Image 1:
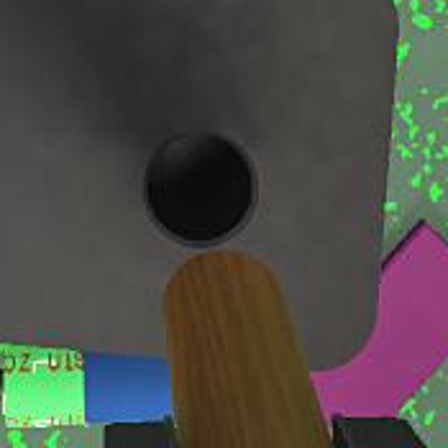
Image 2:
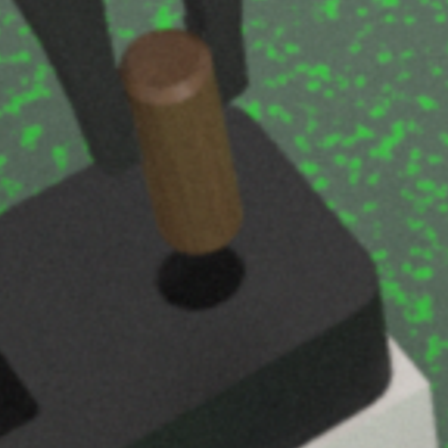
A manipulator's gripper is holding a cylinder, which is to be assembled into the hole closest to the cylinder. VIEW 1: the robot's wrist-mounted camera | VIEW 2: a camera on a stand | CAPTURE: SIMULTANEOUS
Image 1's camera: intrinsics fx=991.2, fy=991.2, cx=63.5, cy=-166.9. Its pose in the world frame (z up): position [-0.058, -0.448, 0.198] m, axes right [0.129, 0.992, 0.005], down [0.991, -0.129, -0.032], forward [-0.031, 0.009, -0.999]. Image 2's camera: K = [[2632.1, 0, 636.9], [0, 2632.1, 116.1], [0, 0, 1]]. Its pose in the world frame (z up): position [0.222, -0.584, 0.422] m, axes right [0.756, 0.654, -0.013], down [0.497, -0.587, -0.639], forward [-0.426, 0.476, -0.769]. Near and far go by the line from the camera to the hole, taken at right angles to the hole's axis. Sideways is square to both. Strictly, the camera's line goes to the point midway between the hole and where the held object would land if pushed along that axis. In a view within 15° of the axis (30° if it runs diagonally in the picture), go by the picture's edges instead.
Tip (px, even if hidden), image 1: (221, 300)
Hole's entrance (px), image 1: (200, 189)
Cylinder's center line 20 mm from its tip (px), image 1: (246, 412)
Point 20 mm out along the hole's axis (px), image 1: (225, 245)
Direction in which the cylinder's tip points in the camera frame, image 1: [0.04, -0.07, 1.00]
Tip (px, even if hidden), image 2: (201, 222)
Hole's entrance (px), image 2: (199, 272)
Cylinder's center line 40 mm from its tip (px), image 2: (169, 83)
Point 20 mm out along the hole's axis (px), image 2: (182, 200)
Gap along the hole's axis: 20.4 mm
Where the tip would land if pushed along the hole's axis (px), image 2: (218, 295)
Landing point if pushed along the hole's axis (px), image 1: (197, 234)
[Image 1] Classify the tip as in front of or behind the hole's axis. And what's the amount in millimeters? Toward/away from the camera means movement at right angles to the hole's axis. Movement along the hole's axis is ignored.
Behind, 5.4 mm
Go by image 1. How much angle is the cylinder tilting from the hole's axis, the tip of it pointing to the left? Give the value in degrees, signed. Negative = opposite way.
-5
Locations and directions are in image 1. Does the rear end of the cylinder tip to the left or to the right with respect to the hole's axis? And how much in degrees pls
Left, 5°
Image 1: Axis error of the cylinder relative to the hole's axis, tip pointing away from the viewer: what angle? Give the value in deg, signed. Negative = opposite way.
-4
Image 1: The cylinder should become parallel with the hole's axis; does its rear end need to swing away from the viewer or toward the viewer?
Toward
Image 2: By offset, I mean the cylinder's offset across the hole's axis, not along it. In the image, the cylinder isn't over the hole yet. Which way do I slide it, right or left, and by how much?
Left, 2.1 mm
